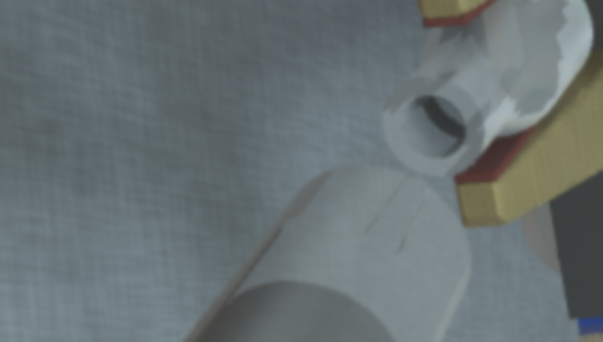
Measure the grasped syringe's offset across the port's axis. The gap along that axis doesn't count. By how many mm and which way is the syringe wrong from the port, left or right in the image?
1.5 mm right
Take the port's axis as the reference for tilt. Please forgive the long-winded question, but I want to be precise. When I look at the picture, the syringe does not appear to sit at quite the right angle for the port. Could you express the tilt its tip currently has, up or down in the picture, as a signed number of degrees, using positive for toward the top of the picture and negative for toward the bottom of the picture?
+7°
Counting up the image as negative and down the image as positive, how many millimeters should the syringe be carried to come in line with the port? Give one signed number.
-3.0 mm
